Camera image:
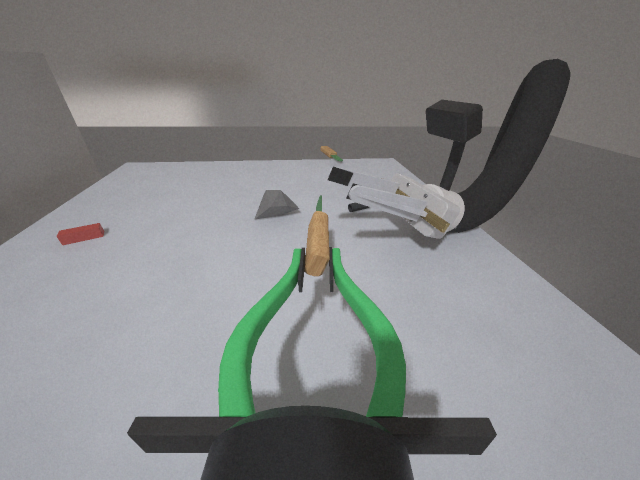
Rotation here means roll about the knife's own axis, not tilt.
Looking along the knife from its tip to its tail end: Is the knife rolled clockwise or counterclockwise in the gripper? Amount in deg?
counterclockwise, 21.4 degrees
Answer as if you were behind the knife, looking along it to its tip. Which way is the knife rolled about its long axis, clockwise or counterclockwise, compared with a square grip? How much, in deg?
clockwise, 21.4 degrees
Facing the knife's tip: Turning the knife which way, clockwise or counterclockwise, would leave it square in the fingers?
clockwise
